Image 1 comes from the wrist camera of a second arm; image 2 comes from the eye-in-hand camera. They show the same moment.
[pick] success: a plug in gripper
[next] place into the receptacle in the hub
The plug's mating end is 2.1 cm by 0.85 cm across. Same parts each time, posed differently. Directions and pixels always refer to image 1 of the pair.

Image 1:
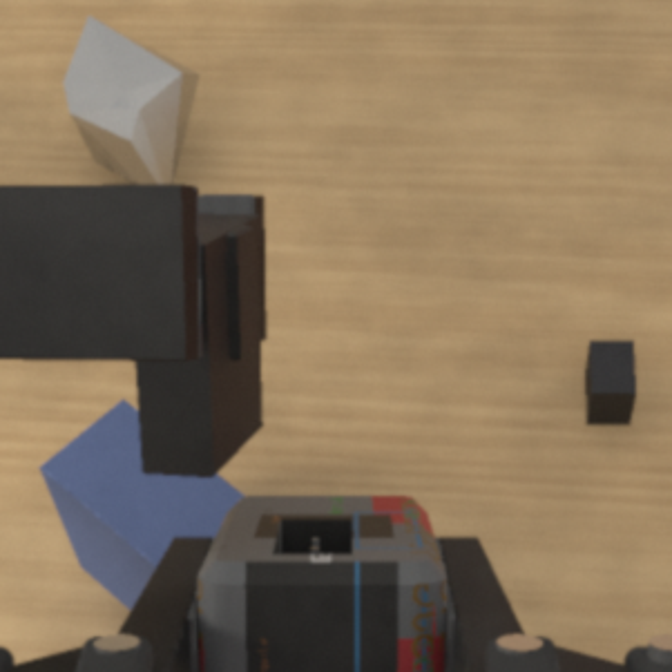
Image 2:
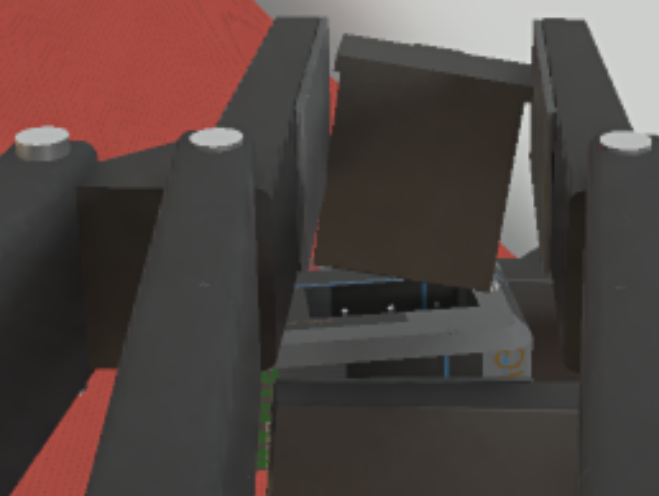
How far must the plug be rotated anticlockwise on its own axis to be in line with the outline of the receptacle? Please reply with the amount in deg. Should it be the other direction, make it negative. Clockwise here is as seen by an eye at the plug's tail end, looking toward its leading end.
12

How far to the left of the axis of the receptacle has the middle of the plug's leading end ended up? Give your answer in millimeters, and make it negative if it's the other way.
13

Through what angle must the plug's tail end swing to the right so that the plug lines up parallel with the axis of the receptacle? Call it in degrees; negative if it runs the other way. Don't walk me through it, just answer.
1

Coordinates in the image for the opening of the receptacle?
(314, 536)

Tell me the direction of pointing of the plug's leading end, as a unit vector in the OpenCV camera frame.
[0.00, 0.92, 0.39]

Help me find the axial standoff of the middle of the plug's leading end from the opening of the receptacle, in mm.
10 mm

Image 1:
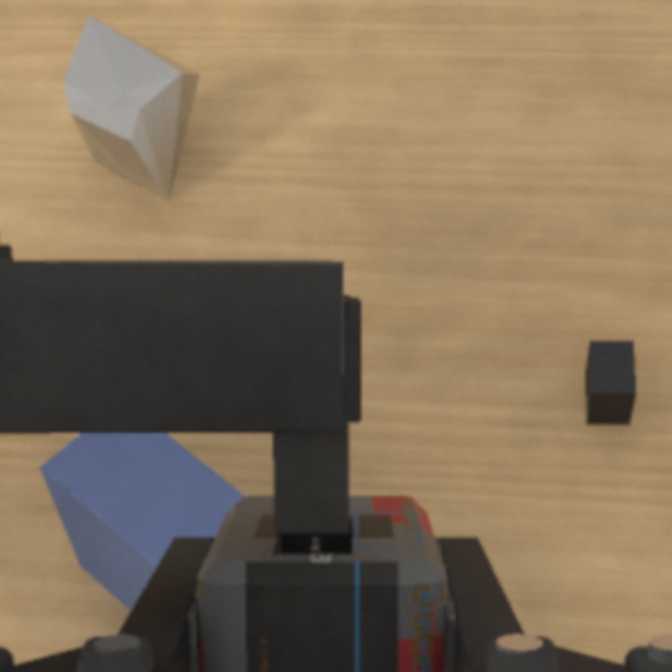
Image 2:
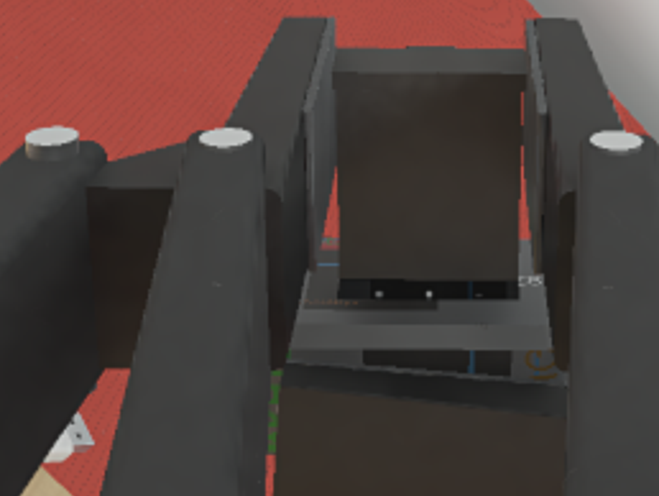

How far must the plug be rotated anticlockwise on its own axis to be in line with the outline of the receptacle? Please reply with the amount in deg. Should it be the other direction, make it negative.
0

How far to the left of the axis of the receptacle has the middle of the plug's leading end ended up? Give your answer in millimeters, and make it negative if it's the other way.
0

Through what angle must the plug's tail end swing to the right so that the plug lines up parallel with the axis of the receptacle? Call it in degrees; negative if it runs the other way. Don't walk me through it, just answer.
0

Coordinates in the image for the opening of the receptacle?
(314, 536)

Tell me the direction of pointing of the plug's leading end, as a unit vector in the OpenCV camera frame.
[0.00, 0.97, 0.25]

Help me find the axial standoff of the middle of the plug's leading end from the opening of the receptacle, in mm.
2 mm

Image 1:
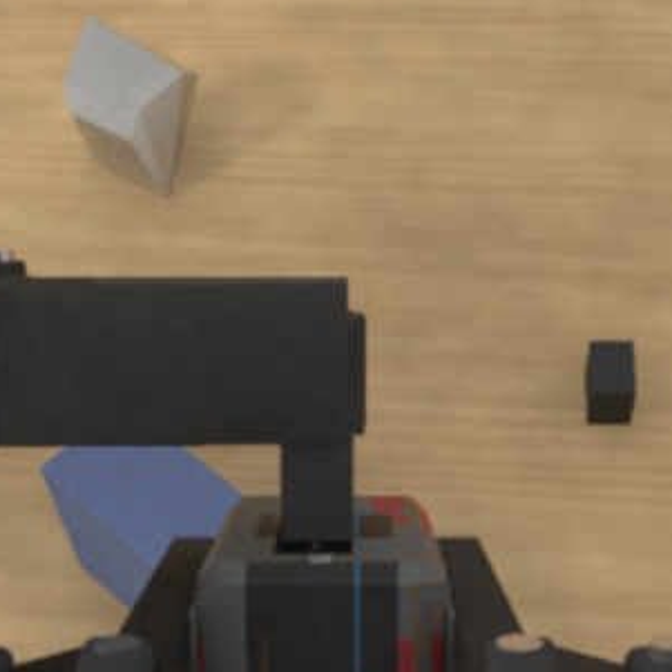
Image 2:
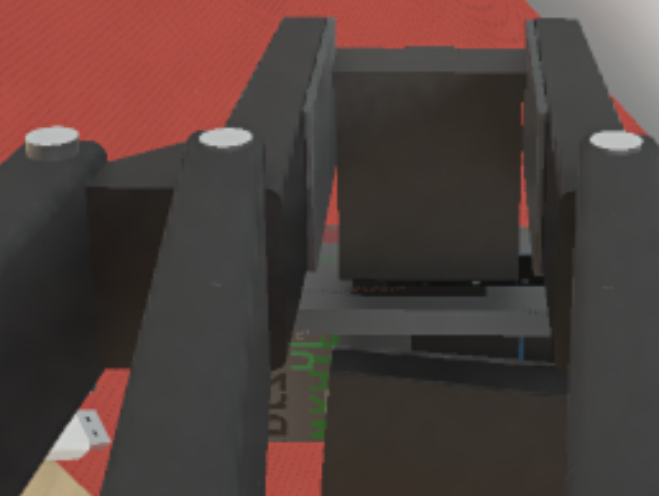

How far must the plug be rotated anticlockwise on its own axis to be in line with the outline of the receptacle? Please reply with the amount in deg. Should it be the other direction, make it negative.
0

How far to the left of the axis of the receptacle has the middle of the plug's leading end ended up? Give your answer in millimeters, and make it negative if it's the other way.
0

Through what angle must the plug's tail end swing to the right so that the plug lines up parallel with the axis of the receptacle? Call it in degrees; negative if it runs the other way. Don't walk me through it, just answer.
0

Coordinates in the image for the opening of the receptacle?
(314, 536)

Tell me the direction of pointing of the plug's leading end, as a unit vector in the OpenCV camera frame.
[0.00, 0.97, 0.25]

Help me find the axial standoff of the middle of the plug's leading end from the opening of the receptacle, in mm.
0 mm

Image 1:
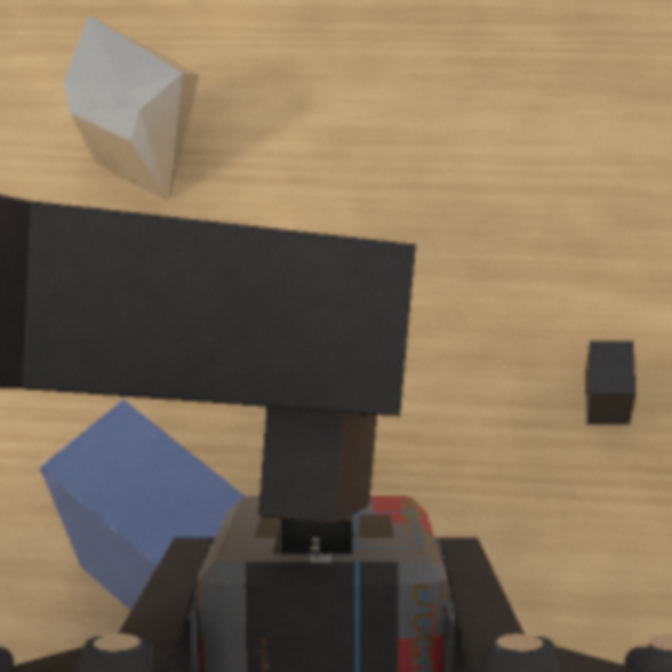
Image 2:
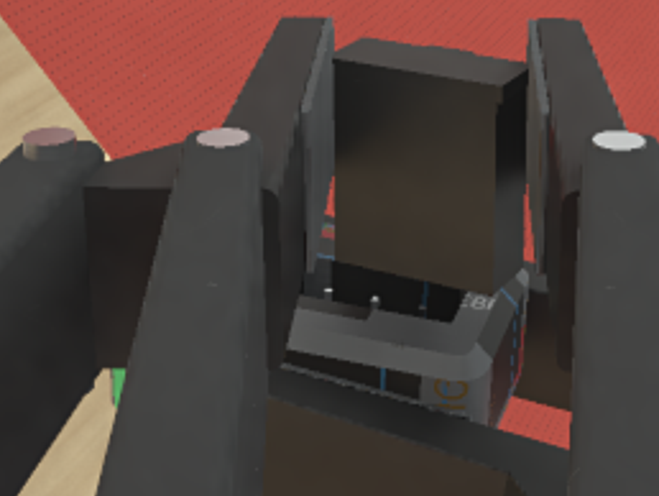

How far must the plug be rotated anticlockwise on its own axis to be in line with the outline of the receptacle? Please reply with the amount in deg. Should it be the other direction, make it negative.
12

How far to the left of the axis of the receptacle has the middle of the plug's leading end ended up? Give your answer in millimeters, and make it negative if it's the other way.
0

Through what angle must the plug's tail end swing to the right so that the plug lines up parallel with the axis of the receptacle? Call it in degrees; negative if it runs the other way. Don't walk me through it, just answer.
-5

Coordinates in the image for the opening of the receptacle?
(314, 536)

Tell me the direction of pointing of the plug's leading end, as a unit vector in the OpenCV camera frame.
[-0.09, 0.98, 0.18]

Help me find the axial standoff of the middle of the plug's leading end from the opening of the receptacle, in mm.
4 mm

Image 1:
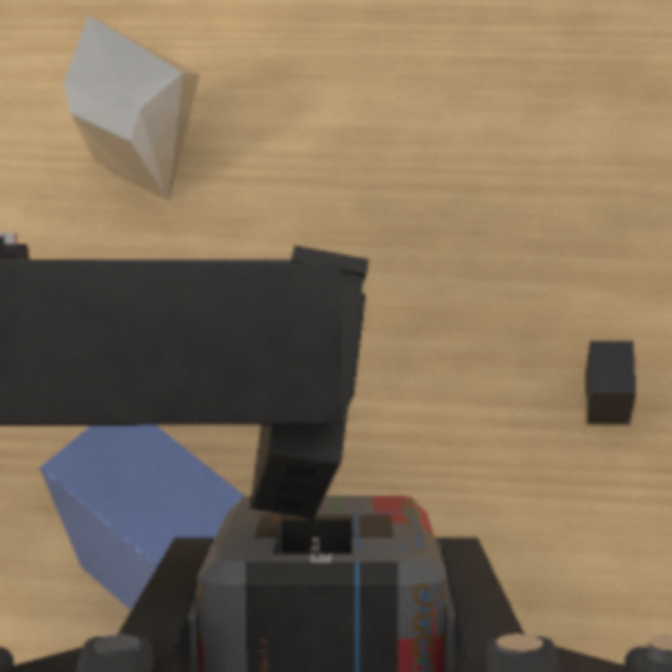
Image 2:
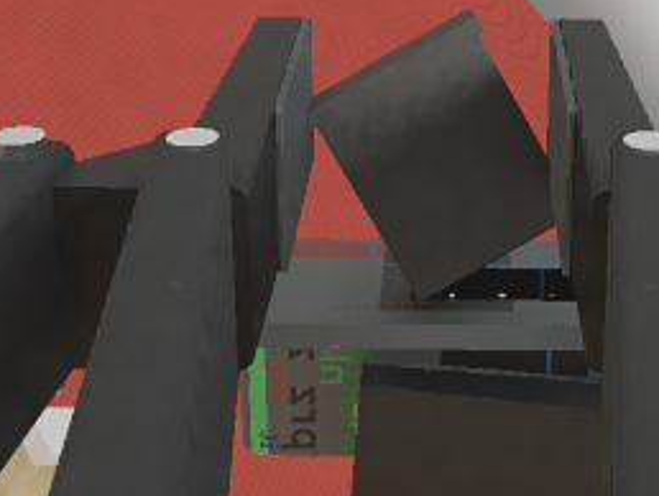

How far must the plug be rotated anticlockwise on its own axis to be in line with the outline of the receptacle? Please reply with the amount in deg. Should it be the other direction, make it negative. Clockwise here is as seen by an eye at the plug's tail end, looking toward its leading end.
-8

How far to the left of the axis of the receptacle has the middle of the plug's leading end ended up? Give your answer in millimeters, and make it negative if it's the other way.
3

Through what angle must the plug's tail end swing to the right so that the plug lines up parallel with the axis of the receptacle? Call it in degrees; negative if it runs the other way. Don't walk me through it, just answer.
-7

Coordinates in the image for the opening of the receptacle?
(314, 536)

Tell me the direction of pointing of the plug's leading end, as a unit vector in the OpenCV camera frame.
[-0.11, 0.96, -0.27]

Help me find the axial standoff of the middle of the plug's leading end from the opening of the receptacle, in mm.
6 mm

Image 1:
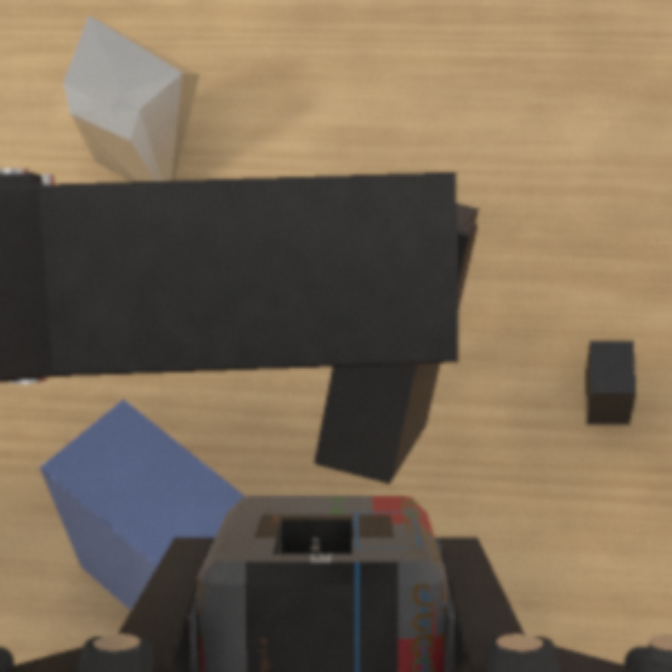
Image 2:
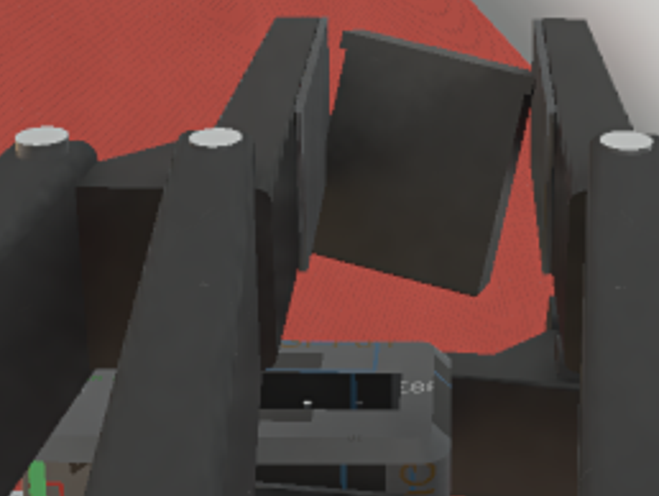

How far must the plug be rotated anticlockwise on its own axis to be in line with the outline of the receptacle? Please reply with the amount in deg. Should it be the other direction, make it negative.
12

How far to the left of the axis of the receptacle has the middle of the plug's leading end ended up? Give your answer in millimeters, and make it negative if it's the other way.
-7

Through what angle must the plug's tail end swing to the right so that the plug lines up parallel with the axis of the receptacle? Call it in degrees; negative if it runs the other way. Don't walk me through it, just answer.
-11

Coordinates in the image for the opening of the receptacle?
(314, 536)

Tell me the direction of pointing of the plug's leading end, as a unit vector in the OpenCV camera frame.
[-0.19, 0.88, 0.44]

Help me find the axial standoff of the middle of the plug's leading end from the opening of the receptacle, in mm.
12 mm
